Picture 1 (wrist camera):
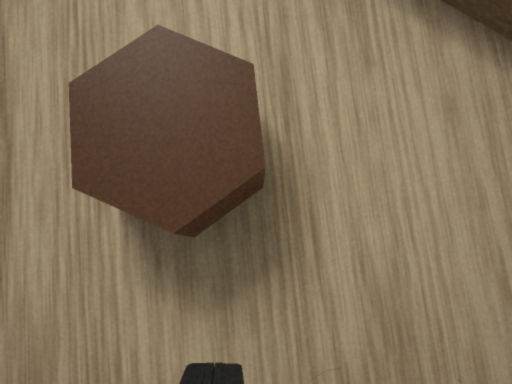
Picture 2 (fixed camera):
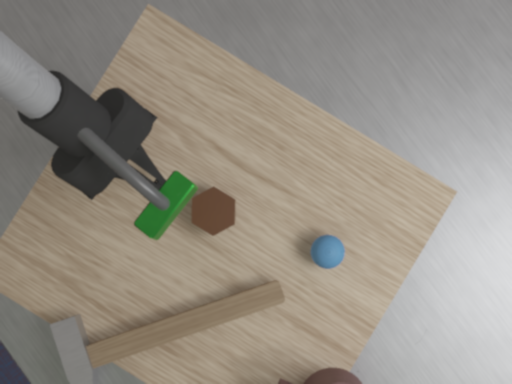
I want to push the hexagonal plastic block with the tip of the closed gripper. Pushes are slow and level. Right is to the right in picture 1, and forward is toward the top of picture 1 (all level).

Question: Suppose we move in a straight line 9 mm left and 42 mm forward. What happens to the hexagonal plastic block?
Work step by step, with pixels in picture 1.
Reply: The push goes from (215, 370) to (185, 203).
In picture 1, it goes mostly up.
The center of mass is at (177, 141). Projected to the push's height, it's at (173, 135).
The push's line passes through the center of mass.
Pushing up, through the center of mass, slides it with almost no turn.
Answer: It slides along with almost no turn.
